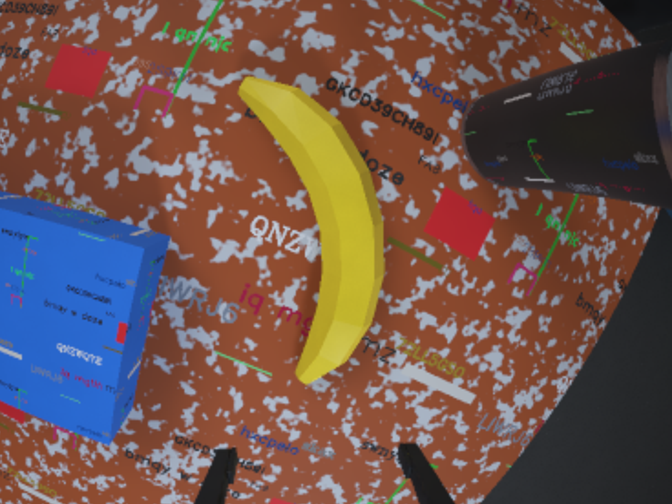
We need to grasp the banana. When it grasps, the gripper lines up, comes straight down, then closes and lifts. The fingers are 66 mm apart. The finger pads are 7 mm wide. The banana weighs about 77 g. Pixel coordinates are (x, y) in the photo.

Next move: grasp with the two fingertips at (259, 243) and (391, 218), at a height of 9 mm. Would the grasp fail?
No
